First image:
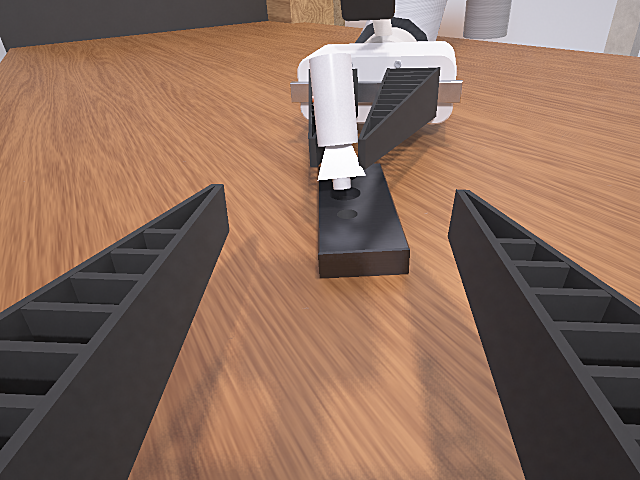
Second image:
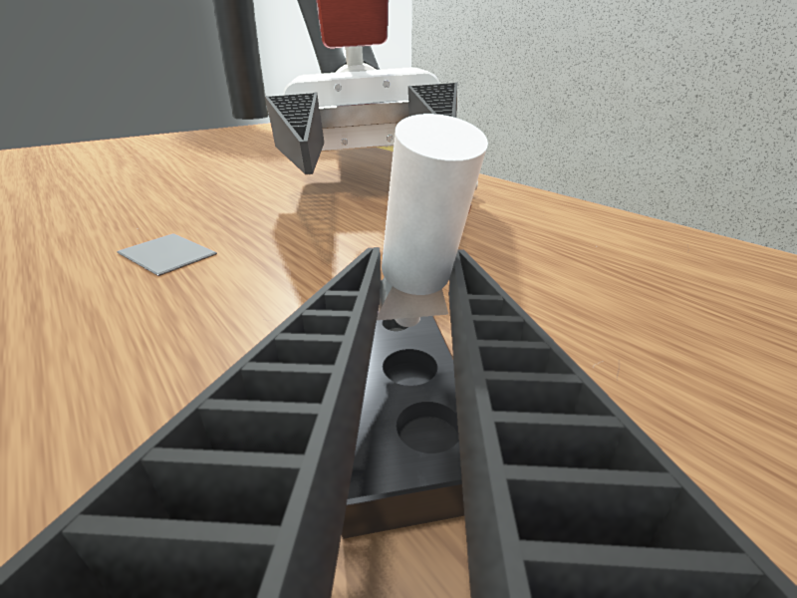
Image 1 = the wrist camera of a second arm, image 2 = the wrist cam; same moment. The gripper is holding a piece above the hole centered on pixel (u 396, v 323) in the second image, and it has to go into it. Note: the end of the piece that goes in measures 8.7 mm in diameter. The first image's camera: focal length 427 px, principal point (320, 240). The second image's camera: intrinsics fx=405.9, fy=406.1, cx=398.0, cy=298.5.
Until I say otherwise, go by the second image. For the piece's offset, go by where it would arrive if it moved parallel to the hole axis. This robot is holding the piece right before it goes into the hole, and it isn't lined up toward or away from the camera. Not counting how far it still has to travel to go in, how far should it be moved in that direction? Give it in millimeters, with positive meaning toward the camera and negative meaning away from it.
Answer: -9.5 mm
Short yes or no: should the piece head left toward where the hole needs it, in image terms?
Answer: Yes
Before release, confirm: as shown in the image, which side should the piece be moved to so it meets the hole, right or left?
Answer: Left
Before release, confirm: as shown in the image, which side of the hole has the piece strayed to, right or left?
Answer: Right
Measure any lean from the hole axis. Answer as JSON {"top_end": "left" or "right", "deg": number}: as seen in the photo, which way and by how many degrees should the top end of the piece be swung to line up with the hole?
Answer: {"top_end": "left", "deg": 6.2}
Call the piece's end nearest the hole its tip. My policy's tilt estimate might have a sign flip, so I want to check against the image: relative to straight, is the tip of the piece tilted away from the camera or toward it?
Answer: The tip is tilted away from the camera.
